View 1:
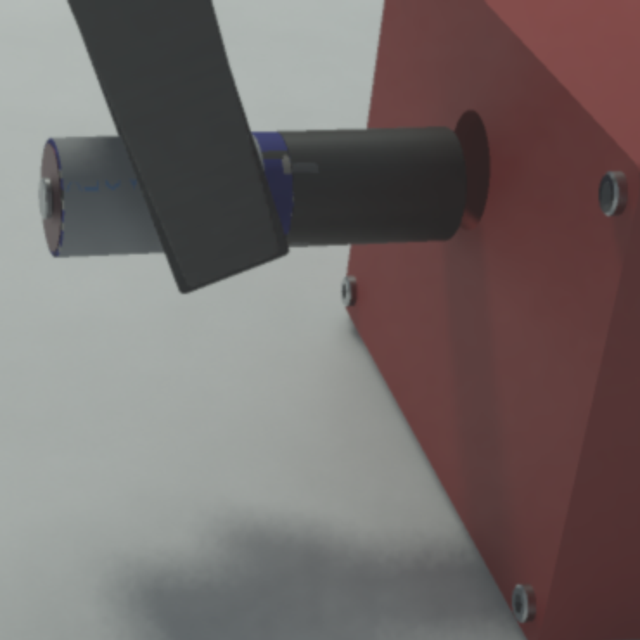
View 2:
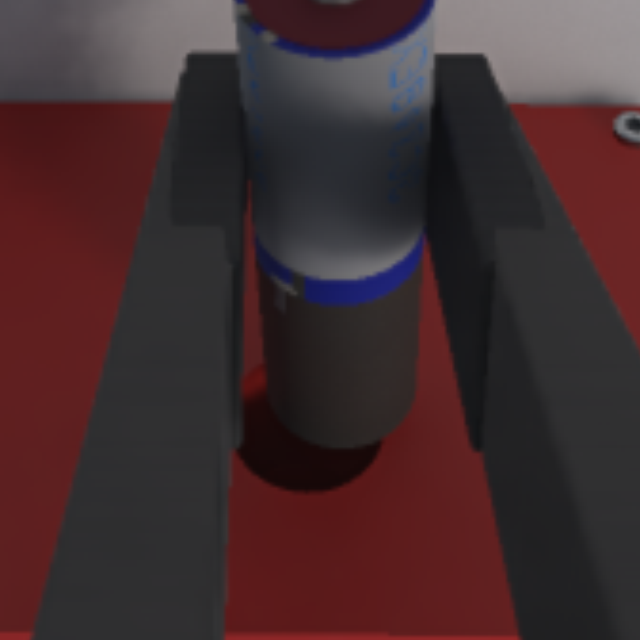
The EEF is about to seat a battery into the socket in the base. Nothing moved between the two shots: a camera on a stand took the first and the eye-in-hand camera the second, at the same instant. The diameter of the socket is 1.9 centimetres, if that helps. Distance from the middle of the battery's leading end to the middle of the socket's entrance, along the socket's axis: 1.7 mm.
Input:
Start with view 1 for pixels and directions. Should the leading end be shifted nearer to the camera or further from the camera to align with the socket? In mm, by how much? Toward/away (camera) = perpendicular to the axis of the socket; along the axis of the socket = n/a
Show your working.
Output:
View 1: leading end at [446, 183], socket at [468, 170]
View 2: leading end at [341, 381], socket at [306, 419]
Let g be the gap along the axis, d the offset away from view 1's camera, and s the offset downward in view 1
s ≈ 2.0 mm
In view 1 it looks 3.6 mm out along the axis: 0.94 g + 0.34 d = 3.6
In view 2 it looks 4.0 mm across the axis (right is positive): 0.88 d - 0.47 s = 4.0
Solving: g = 1.8 mm, d = 5.6 mm
Answer: Nearer, 5.6 mm
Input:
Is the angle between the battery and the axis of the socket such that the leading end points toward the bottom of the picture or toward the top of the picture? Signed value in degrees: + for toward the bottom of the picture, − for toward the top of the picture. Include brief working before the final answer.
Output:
Leading end at [446, 183]
50 mm back along its center line: [145, 194]
If it were straight, that would be at [141, 187]
The difference has a component of 7.4 px toward the bottom of the picture
At about 6.49 px/mm, that's 7.4 / 6.49 = 1.1 mm
Its back end leans asin(1.1 / 50) = 1° that way, so its leading end points toward the top of the picture
Answer: -1
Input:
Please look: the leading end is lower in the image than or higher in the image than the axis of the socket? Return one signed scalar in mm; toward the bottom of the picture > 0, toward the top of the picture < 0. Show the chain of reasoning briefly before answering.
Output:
Leading end at [446, 183], socket at [468, 170]
Gap along the axis ≈ 1.7 mm
Pushed straight in, it lands at [456, 183]
Its miss has a component of 13.0 px toward the bottom of the picture
Scale that way ≈ 6.33 px/mm
Offset = 13.0 / 6.33 = 2.1 mm
Answer: 2.1
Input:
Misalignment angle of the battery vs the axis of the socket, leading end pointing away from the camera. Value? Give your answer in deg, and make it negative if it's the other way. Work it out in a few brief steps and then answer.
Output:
If it were straight, the battery would be seen about 70° from end-on
It's seen about 68° from end-on
Its back end leans 70 - 68 = 2° nearer to the camera, so its leading end points further from the camera
Answer: 2
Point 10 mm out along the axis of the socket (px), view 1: [408, 171]
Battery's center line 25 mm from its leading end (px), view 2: [338, 256]
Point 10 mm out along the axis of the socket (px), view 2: [308, 374]
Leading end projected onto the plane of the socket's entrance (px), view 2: [340, 389]
